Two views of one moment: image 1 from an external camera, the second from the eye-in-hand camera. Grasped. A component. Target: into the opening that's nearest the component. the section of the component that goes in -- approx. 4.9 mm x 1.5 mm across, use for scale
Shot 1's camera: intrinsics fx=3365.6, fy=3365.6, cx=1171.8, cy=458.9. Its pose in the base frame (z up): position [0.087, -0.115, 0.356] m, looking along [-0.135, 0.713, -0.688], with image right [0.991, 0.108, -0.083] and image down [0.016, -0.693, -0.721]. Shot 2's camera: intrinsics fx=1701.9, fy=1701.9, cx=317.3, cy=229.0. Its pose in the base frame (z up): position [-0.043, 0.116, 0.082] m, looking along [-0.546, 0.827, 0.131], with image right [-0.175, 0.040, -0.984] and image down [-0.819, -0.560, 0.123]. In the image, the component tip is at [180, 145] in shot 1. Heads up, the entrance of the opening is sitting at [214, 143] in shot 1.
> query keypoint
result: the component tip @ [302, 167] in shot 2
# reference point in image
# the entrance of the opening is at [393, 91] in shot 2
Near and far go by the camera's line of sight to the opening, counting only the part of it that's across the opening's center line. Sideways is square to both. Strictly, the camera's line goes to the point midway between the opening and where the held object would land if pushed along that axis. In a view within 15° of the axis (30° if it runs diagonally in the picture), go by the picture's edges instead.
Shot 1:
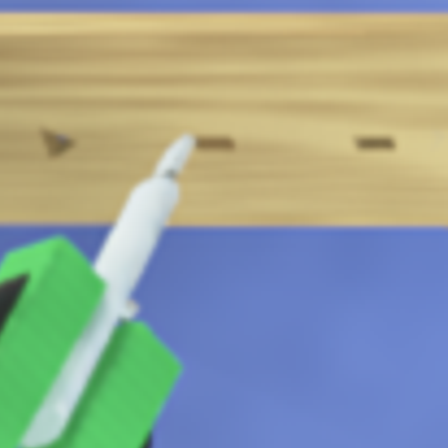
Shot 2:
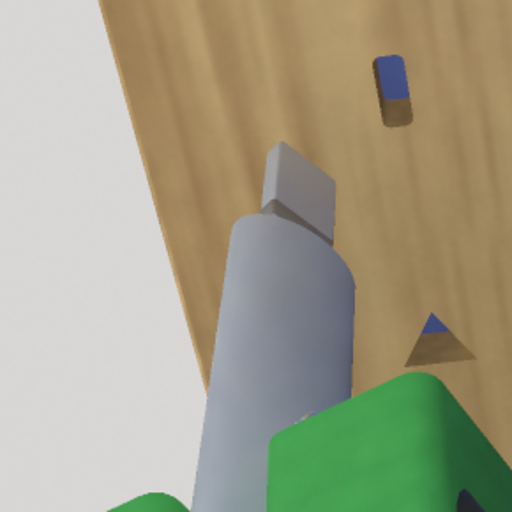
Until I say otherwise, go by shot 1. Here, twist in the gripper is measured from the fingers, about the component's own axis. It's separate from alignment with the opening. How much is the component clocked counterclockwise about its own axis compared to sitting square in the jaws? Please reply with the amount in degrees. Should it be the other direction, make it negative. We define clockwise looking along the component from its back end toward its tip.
17

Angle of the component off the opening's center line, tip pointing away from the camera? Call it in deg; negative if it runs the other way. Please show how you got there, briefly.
Tip at [180, 145]
50 mm back along its center line: [46, 410]
If it were straight, that would be at [46, 410]
The difference has a component of 0.0 px closer to the camera
At about 5.54 px/mm, that's 0.0 / 5.54 = 0.0 mm
Its back end leans asin(0.0 / 50) = 0° that way
=> 0

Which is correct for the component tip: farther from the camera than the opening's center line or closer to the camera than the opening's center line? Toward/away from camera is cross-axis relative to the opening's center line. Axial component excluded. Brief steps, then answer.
Shot 1: tip at [180, 145], opening at [214, 143]
Shot 2: tip at [302, 167], opening at [393, 91]
Let g be the gap along the axis, d the offset away from shot 1's camera, and s the offset to the right in shot 1
s ≈ -3.6 mm
In shot 1 it looks 2.1 mm out along the axis: 0.7 g + 0.72 d = 2.1
In shot 2 it looks -5.8 mm across the axis (right is positive): 0.9 d + 0.44 s = -5.8
Solving: g = 7.8 mm, d = -4.7 mm
=> closer

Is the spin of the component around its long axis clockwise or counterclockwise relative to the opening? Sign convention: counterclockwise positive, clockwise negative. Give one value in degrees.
39

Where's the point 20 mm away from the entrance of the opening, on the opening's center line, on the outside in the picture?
[165, 241]

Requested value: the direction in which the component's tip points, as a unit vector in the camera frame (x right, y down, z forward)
[0.11, -0.69, 0.71]

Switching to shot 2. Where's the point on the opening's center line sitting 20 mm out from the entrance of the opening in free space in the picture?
[392, 261]

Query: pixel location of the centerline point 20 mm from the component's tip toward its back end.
[285, 361]

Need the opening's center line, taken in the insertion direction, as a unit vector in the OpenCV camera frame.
[0.04, -0.56, 0.83]

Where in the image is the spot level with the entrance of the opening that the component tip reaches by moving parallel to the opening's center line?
[307, 106]

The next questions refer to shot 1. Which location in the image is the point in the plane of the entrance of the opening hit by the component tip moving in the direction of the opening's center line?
[200, 107]
